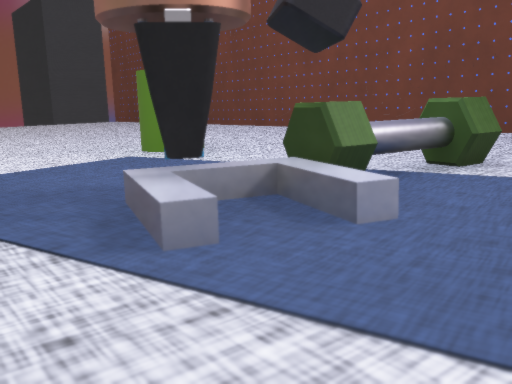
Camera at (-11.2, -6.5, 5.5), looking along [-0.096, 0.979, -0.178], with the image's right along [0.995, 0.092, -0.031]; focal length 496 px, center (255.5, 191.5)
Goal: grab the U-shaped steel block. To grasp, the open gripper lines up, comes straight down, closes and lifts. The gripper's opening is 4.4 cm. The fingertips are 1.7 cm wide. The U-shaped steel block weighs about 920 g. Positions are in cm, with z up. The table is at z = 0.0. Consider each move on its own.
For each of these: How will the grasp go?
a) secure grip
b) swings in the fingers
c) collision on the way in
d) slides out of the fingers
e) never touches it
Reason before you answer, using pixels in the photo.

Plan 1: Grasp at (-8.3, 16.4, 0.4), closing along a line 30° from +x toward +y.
Open fingertips: (328, 215) and (405, 204)
Their height above the table: 0.4 cm
Way in: clear.
The fingers overlap it by 1.5 cm from their tips.
Width at the pads: 2.2 cm
Once gripped, the pads press on it head-on.
Weight: about 920 g
Center of mass: (239, 188), 7.2 cm horizontally from the middle of where it's gripped
That's more twist than the pads can resist.
Answer: b

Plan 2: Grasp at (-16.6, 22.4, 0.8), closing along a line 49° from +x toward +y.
Open fingertips: (184, 187) and (241, 177)
Their height above the table: 0.8 cm
Way in: a finger hits the U-shaped steel block at (257, 161).
Answer: c
